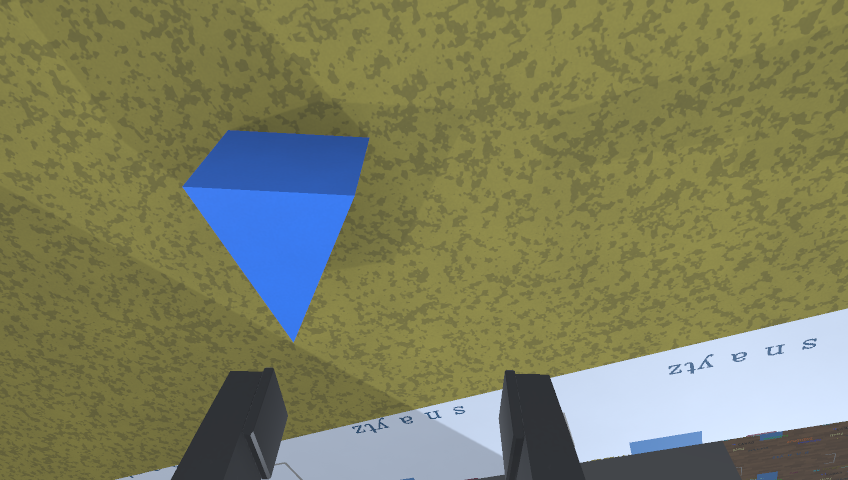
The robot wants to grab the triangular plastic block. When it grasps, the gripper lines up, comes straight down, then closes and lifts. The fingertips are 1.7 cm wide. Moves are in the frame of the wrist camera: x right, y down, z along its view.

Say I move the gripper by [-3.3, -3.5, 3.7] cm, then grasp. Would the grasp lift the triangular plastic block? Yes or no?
Yes

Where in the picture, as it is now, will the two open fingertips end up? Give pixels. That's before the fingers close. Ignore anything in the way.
[206, 232] and [369, 233]

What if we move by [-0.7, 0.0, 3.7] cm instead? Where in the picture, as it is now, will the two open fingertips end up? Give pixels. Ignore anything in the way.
[293, 353] and [456, 354]
